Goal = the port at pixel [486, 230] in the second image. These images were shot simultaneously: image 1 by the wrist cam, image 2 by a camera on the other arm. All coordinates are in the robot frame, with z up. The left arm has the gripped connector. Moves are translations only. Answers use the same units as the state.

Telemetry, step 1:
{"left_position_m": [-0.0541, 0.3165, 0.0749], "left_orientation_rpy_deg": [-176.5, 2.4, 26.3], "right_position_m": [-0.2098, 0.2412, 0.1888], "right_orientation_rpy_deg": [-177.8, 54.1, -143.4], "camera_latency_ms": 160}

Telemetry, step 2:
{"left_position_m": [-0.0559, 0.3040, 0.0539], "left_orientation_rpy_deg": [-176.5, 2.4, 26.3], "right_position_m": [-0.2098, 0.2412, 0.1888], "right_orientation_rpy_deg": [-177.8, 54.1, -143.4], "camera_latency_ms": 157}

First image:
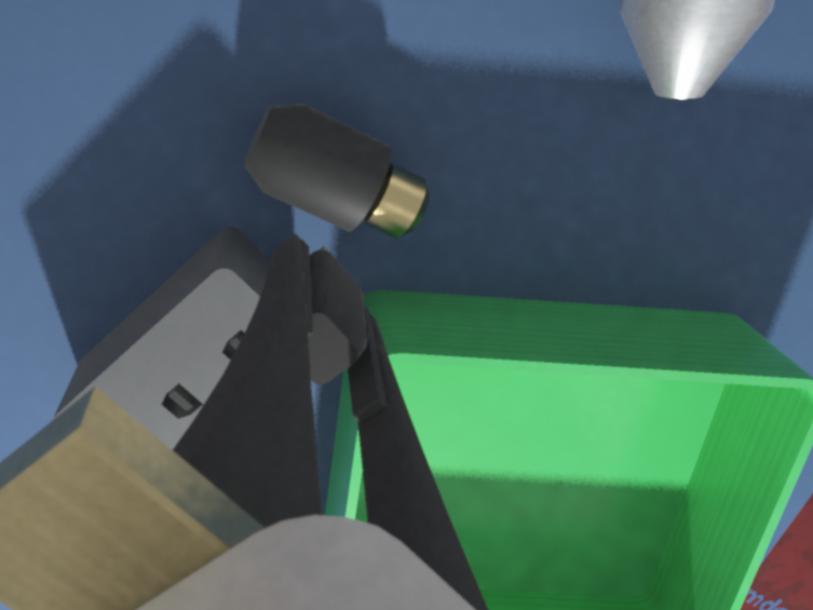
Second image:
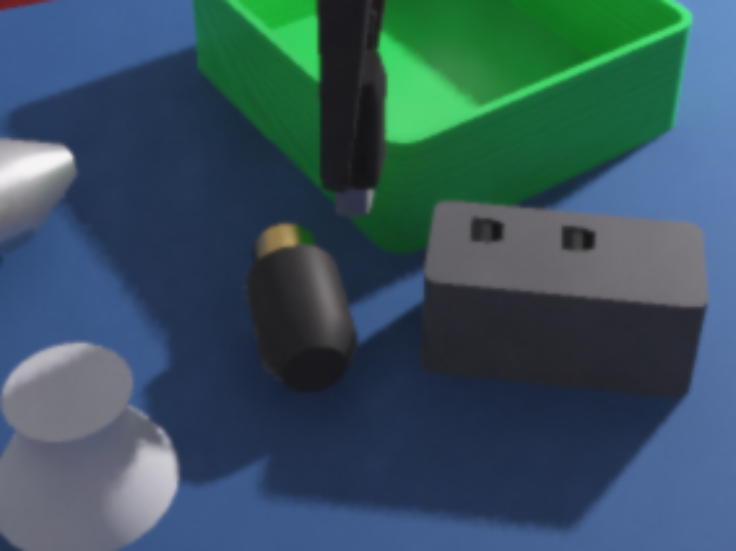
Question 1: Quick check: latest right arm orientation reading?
[-177.8, 54.1, -143.4]
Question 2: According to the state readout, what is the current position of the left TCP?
[-0.0559, 0.3040, 0.0539]
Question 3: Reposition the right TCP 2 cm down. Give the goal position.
[-0.2098, 0.2412, 0.1688]
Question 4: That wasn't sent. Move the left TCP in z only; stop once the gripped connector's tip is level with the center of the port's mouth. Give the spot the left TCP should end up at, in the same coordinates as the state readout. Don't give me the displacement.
[-0.0559, 0.3040, 0.0453]
